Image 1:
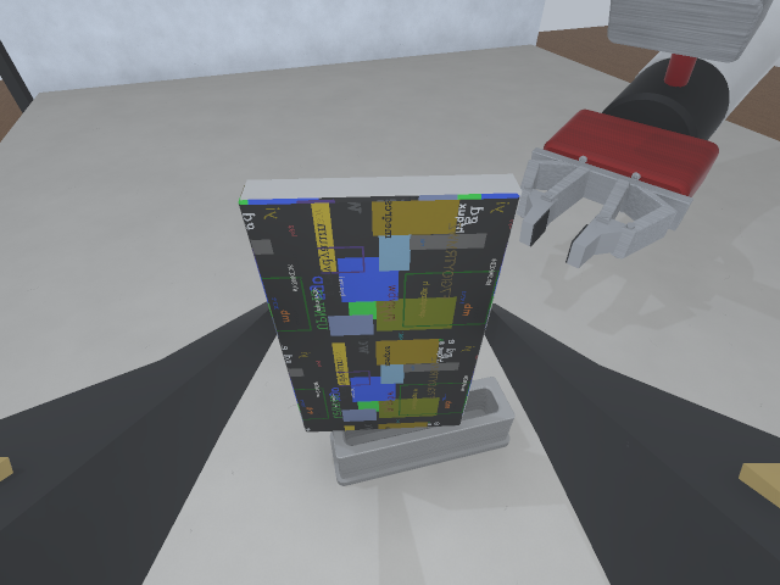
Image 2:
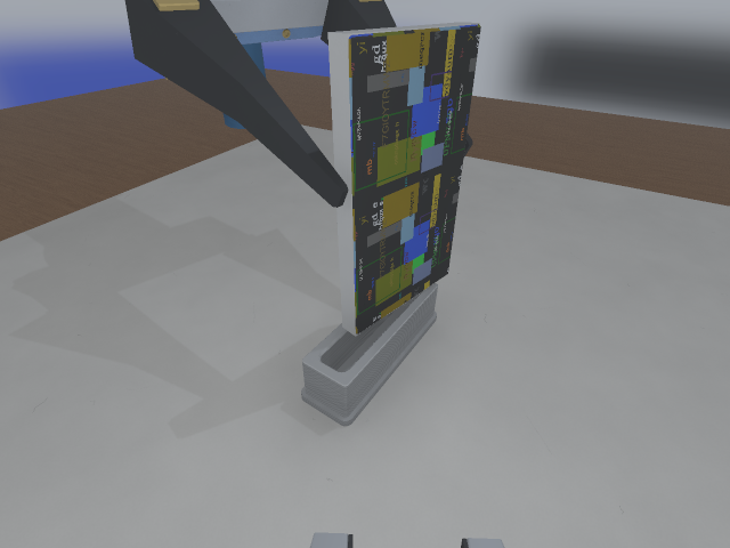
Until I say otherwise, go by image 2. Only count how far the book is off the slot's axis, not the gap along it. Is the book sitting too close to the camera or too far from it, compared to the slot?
Too far
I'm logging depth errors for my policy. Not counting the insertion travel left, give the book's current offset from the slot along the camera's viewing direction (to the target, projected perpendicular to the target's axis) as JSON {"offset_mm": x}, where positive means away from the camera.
{"offset_mm": 16.8}
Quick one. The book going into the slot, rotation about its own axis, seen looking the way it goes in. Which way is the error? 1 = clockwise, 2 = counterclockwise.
1
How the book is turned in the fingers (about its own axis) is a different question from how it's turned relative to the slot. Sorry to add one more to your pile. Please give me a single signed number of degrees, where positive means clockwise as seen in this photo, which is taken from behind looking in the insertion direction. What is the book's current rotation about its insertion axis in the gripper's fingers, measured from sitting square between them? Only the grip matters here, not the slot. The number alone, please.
-3
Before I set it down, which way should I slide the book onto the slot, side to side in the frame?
Left
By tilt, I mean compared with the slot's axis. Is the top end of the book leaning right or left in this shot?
Left.
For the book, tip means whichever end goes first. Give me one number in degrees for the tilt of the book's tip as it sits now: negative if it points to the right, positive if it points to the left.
-2°
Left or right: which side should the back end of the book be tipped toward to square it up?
Right
